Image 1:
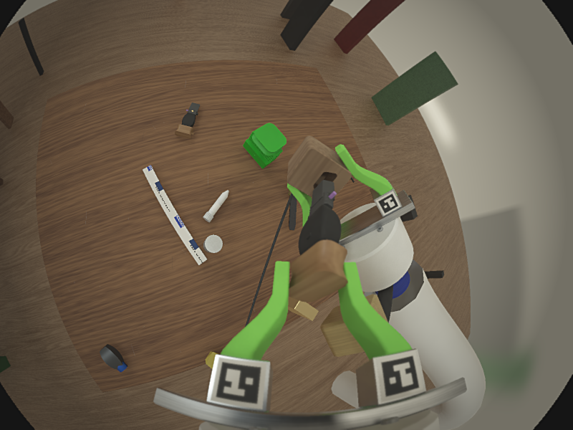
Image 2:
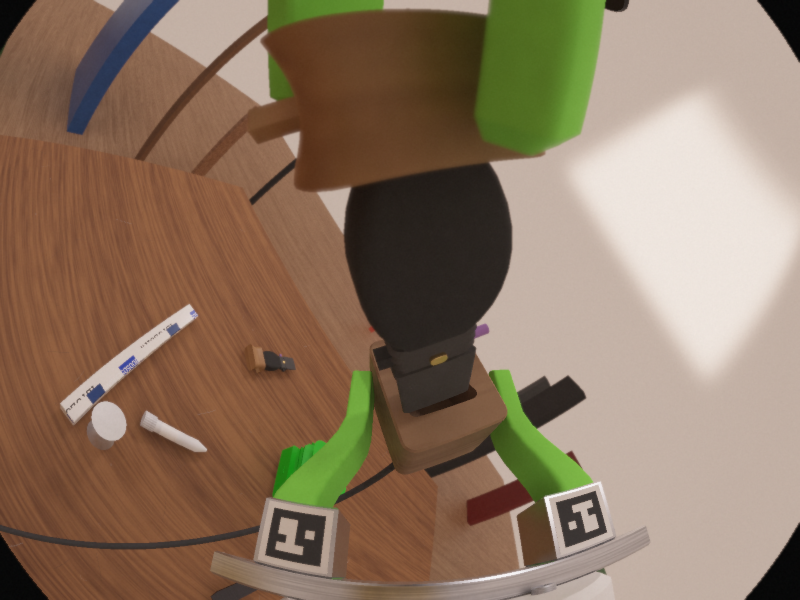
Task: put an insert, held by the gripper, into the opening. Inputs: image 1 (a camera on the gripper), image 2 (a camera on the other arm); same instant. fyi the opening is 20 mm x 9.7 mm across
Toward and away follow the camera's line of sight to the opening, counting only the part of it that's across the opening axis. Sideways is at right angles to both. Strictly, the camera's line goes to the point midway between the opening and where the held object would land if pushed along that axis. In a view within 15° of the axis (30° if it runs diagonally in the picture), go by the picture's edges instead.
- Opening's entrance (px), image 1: (323, 182)
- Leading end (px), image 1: (322, 188)
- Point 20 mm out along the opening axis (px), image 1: (327, 198)
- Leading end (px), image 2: (431, 391)
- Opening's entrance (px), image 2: (440, 392)
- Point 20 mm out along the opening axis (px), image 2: (456, 350)
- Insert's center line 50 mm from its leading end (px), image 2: (426, 212)
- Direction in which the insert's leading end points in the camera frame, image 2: [0.10, 0.73, 0.68]
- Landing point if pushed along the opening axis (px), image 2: (430, 396)
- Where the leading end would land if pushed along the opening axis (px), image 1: (321, 185)

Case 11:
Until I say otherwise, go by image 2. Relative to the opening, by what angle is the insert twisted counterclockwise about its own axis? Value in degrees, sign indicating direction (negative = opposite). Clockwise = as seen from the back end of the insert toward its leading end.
0

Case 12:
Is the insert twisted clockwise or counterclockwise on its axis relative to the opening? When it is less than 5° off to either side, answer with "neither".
neither

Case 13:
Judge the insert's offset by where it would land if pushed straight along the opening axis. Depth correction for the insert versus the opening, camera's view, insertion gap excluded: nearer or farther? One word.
farther

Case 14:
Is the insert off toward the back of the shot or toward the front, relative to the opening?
Toward the front

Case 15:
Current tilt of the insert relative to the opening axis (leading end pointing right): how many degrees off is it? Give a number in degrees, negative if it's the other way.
9

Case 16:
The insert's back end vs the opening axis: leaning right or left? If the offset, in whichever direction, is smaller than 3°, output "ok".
Left

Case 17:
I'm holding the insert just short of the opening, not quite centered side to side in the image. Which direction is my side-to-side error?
Leftward.

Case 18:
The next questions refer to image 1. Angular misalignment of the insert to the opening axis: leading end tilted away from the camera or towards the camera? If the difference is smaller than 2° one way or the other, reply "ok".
Towards

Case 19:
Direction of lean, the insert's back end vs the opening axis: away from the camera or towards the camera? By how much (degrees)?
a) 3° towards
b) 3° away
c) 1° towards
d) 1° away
b
